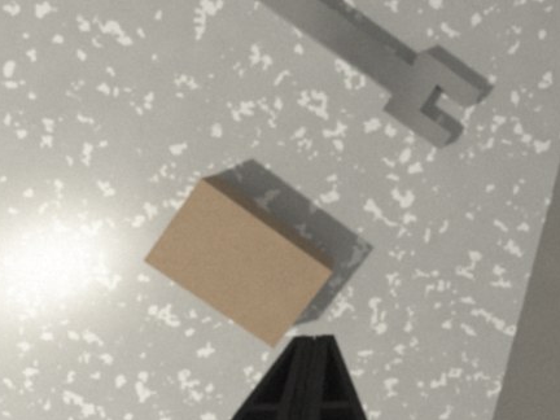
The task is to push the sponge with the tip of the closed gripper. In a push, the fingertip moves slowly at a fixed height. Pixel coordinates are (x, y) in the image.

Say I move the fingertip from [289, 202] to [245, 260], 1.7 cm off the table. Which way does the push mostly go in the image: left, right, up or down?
down

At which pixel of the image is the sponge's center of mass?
[244, 260]

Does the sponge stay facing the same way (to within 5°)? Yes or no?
Yes
